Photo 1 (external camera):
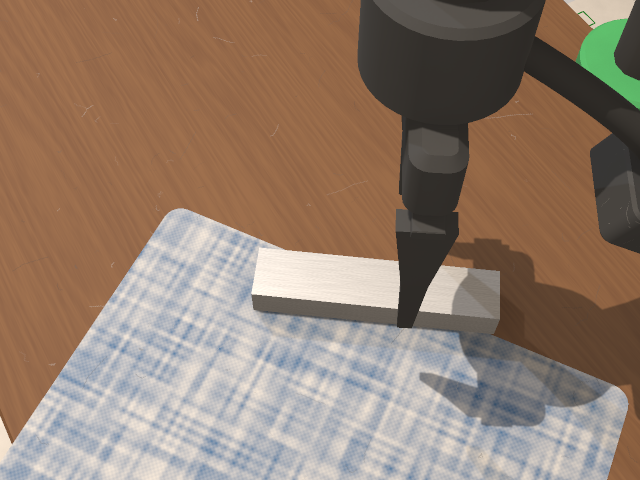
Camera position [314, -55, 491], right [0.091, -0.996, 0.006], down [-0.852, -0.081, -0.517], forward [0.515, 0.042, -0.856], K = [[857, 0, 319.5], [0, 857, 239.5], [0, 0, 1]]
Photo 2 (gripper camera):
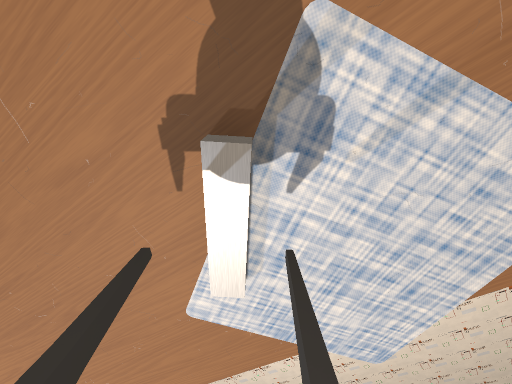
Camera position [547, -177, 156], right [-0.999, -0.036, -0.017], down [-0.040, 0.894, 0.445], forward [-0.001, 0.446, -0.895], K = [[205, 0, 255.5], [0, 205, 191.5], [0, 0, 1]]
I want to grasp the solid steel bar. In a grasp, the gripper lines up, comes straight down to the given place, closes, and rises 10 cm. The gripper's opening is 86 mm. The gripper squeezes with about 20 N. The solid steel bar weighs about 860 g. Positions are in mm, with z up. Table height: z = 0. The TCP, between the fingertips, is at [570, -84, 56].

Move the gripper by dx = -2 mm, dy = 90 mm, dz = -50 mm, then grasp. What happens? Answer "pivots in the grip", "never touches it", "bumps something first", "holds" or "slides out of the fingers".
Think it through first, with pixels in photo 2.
Open fingertips: [191, 283] and [273, 284]
Their height above the table: 6 mm
Way in: clear.
The fingers overlap it by 15 mm from their tips.
Width at the pads: 33 mm
Once gripped, the pads press on it head-on.
Weight: about 860 g
Center of mass: [228, 227], 76 mm horizontally from the middle of where it's gripped
That's more twist than the pads can resist.
Answer: pivots in the grip
